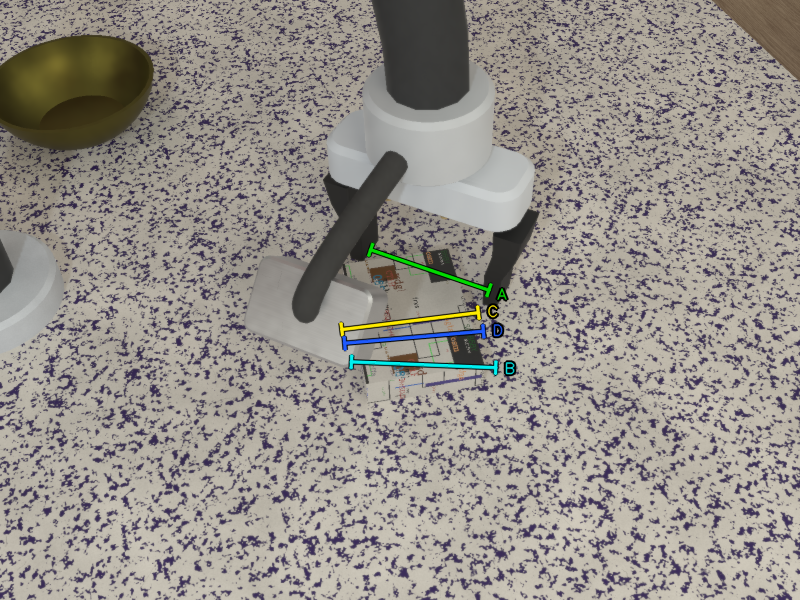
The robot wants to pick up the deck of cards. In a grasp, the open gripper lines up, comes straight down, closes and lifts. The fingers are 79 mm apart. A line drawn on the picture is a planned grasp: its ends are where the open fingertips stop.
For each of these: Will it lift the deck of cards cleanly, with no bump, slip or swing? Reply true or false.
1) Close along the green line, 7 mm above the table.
false
